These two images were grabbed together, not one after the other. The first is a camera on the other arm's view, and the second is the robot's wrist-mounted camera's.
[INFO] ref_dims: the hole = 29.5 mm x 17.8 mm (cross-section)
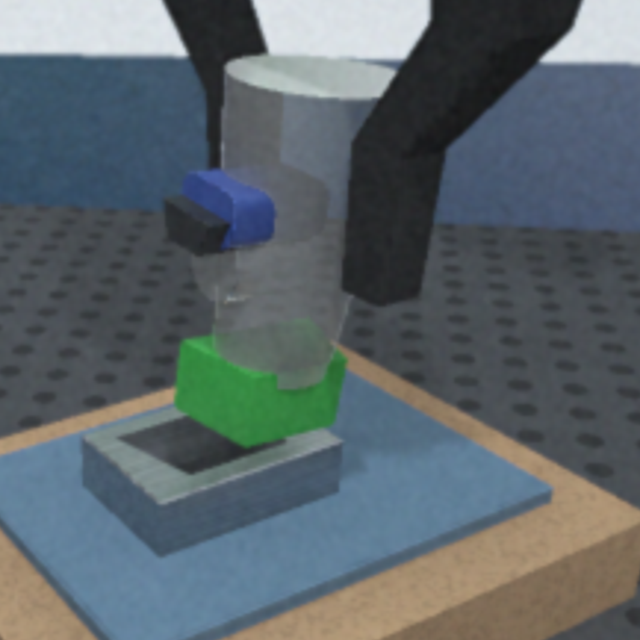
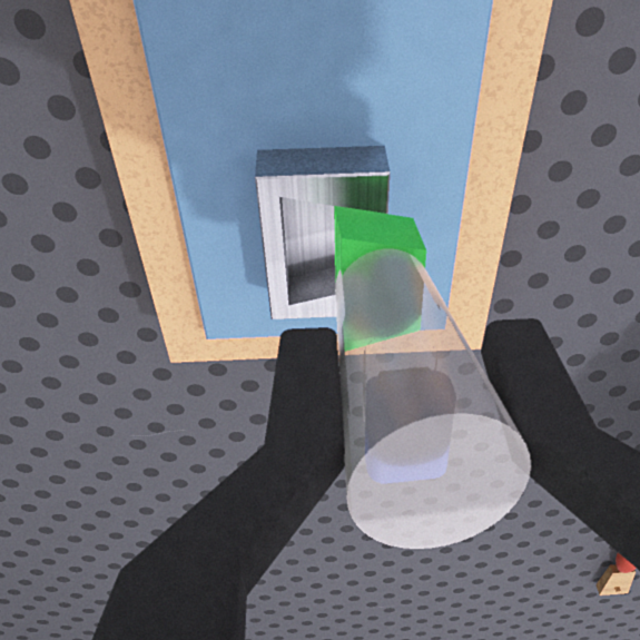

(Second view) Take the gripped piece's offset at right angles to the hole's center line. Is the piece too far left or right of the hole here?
right

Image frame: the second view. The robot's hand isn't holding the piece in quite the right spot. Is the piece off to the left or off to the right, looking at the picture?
It's off to the right.

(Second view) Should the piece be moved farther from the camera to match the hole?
Yes

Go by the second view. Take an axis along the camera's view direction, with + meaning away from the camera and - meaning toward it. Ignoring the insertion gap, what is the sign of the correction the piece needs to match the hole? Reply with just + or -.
+
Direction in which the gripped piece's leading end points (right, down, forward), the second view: [-0.11, -0.63, 0.77]
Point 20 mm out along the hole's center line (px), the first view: (212, 335)
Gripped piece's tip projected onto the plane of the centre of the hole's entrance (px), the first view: (260, 453)
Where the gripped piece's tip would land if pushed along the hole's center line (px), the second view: (369, 236)

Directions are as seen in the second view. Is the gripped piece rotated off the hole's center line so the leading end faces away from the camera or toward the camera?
Away
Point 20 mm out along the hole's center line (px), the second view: (328, 316)
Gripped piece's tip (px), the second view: (372, 258)

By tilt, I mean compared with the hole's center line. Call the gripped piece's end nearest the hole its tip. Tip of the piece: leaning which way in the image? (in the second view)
Left

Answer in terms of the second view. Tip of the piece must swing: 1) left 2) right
2
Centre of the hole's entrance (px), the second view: (325, 253)
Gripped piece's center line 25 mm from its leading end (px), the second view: (394, 335)
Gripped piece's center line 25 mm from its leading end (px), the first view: (285, 281)
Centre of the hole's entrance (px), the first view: (210, 436)
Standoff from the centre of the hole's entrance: 7.5 mm
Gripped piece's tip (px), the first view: (262, 416)

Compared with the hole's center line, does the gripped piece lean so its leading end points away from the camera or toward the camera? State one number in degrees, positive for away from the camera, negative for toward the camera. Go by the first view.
0.2
